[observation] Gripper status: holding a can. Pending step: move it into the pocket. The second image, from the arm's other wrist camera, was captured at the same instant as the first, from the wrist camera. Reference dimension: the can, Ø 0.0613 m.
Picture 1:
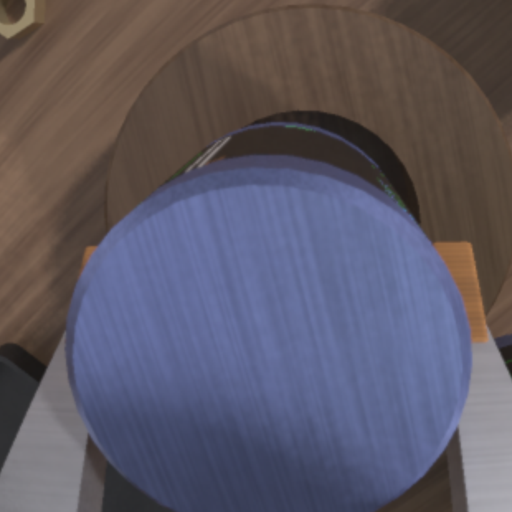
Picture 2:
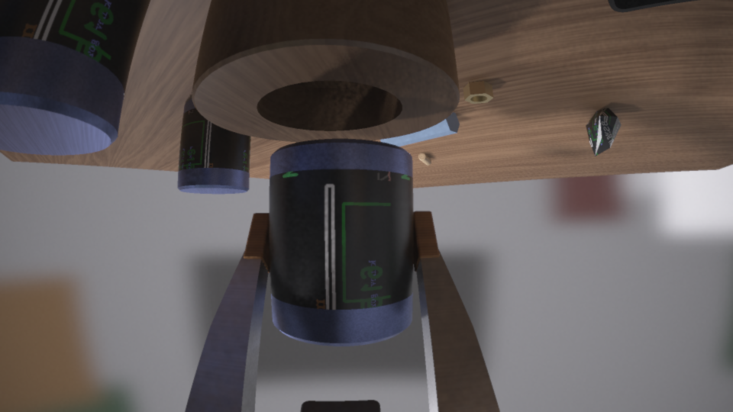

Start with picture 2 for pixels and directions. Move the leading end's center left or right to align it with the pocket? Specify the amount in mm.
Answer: Left, 5 mm
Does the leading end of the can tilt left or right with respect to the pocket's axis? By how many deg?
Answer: Right, 1°
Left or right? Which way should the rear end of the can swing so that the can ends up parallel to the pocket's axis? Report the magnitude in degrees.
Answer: Right, 1°
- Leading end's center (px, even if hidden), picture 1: x=281, y=245
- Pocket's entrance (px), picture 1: x=304, y=227
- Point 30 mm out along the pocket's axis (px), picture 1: x=302, y=258
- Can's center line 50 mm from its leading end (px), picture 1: x=272, y=322
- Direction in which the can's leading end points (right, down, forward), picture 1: [-0.04, -0.25, 0.97]
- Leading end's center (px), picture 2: x=341, y=155
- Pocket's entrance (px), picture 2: x=329, y=111
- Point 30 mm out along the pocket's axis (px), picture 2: x=329, y=177
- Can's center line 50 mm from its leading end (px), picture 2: x=341, y=270
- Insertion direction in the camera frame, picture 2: [-0.01, -1.00, 0.04]
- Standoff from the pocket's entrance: 20 mm
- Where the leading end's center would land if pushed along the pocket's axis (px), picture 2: x=341, y=111
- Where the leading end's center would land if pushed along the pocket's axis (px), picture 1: x=285, y=226
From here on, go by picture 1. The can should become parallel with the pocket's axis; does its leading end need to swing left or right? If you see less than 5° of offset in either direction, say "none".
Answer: none
